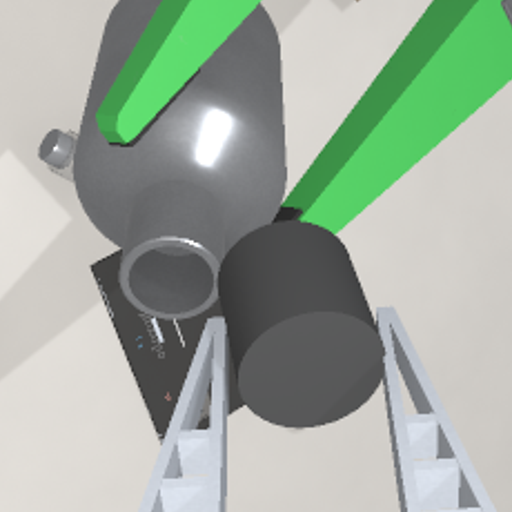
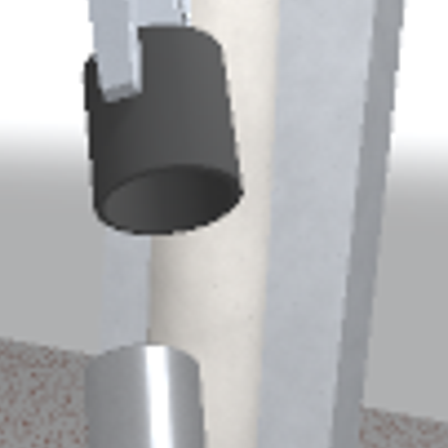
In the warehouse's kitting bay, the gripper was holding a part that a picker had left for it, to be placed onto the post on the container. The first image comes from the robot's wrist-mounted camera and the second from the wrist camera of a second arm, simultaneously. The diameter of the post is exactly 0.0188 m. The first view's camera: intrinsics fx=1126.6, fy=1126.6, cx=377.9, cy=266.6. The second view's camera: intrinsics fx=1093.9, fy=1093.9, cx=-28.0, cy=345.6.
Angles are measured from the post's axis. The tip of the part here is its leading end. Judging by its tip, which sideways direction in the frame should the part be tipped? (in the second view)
Left
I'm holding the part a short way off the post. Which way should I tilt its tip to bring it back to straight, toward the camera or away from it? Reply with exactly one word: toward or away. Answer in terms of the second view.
toward
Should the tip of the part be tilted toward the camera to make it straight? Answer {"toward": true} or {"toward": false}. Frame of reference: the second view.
{"toward": true}
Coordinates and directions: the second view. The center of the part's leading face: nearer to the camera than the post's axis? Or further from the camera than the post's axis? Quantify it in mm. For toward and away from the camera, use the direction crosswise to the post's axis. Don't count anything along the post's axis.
nearer, 23.0 mm
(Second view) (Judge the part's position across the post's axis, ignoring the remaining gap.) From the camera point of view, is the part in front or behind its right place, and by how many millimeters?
In front, 23.0 mm
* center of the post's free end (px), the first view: (171, 280)
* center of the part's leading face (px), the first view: (284, 276)
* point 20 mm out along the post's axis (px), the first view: (164, 352)
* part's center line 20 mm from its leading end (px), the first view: (307, 353)
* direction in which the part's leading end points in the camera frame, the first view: [-0.24, -0.57, 0.79]
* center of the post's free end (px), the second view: (141, 370)
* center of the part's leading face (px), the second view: (168, 203)
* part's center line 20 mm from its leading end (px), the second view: (155, 91)
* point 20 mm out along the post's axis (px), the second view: (135, 267)
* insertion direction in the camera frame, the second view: [-0.02, 0.88, -0.48]
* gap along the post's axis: 16.4 mm
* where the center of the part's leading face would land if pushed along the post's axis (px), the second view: (175, 295)
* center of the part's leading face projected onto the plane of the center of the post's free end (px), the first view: (282, 221)
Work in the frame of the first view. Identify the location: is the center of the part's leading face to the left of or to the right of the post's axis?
right
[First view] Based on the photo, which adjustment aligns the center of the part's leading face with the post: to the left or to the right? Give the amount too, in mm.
left, 19.4 mm
